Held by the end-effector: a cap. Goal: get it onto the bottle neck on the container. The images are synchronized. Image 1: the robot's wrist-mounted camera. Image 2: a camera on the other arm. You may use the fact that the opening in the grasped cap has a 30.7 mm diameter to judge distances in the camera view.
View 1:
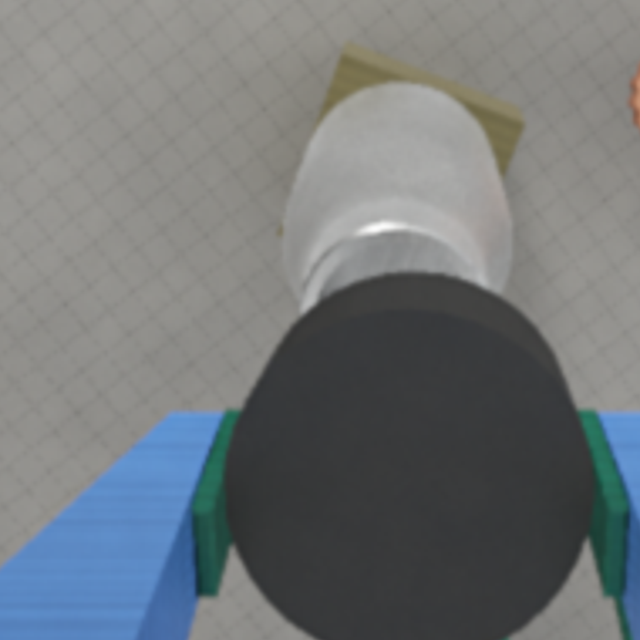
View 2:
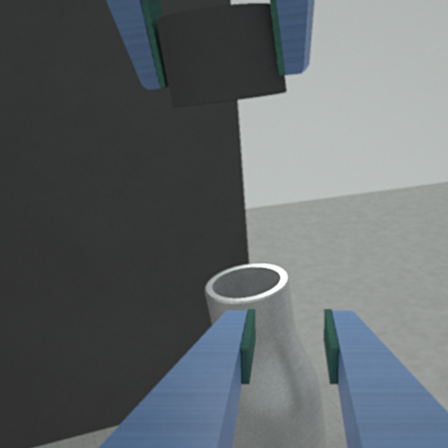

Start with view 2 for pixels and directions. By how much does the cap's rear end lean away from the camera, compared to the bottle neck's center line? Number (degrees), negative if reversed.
7

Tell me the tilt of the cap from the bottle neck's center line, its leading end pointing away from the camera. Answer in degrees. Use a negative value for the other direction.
-7

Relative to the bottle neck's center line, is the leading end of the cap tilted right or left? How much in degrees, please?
1 degree left

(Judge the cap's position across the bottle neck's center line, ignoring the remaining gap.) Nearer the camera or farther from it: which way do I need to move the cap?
Nearer the camera.

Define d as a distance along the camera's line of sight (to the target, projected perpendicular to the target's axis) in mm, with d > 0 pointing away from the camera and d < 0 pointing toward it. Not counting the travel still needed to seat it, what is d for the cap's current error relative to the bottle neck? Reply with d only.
4.6
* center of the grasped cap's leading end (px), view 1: (413, 427)
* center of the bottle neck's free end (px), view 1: (394, 319)
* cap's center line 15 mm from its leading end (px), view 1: (410, 466)
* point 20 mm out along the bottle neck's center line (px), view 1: (393, 362)
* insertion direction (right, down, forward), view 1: [0.00, -0.33, 0.94]
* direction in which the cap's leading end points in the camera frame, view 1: [0.02, -0.22, 0.97]
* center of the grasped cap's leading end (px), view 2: (229, 99)
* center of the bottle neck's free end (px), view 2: (246, 281)
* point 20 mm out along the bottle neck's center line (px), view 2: (237, 227)
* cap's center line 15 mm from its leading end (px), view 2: (222, 46)
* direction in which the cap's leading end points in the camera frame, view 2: [0.12, 0.93, 0.36]
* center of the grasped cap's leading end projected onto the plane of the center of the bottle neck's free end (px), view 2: (258, 274)
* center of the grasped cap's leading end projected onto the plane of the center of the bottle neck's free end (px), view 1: (412, 282)
